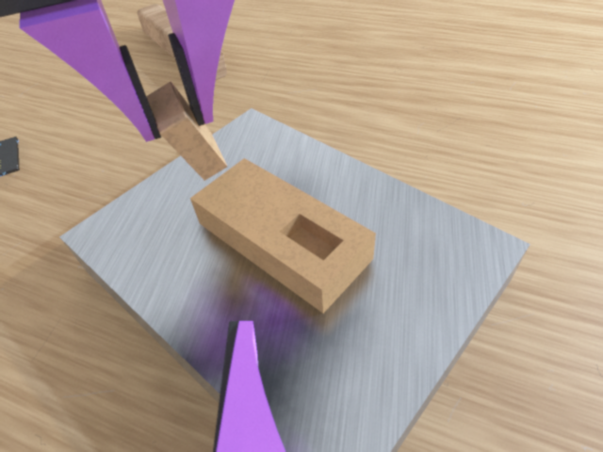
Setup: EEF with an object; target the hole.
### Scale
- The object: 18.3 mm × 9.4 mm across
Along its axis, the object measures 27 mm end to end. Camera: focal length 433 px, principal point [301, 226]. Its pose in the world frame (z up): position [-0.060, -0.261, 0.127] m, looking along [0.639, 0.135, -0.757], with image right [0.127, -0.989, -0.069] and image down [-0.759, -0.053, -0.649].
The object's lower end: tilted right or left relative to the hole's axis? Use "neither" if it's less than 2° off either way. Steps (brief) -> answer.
Lower end at [208, 156]
20 mm back along its center line: [178, 121]
If it were straight, that would be at [194, 108]
The difference has a component of 17.4 px left
At about 3.19 px/mm, that's 17.4 / 3.19 = 5.5 mm
Its rear end leans asin(5.5 / 20) = 16° that way, so its lower end points right
=> Right
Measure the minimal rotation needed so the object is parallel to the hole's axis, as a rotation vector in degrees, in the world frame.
[11, 16, 0]
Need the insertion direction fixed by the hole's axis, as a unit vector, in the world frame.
[0.00, 0.00, -1.00]
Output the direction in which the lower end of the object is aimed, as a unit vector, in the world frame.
[0.27, -0.20, -0.94]
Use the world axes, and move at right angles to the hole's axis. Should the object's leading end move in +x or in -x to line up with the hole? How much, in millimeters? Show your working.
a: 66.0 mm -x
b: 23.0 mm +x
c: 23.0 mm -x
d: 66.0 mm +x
Move right ≈ 28.8 mm, along [0.33, -0.94, 0.00]
Move away from the camera ≈ -34.6 mm, along [0.94, 0.33, 0.00]
x: 28.8 × 0.33 + -34.6 × 0.94 = -23.0 mm
=> c
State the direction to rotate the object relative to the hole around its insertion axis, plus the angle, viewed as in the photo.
counterclockwise, 25°
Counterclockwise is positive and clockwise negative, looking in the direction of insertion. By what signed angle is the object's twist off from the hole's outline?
-25°
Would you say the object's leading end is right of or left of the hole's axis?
Left
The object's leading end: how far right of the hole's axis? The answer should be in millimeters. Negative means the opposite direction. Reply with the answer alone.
-28.8
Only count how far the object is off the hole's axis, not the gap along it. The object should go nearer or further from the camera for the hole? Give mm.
Nearer, 34.6 mm.
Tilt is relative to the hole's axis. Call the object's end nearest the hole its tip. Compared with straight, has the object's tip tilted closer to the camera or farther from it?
Farther from the camera.
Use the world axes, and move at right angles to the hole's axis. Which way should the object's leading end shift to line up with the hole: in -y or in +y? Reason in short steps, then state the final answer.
Move right ≈ 28.8 mm, along [0.33, -0.94, 0.00]
Move away from the camera ≈ -34.6 mm, along [0.94, 0.33, 0.00]
y: 28.8 × -0.94 + -34.6 × 0.33 = -38.5 mm
=> -y
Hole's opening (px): [310, 235]
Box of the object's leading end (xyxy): [191, 134, 226, 180]
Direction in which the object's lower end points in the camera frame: [0.29, 0.42, 0.86]
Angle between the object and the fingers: 19°
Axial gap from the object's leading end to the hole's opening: 12.7 mm
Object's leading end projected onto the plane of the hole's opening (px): [216, 182]
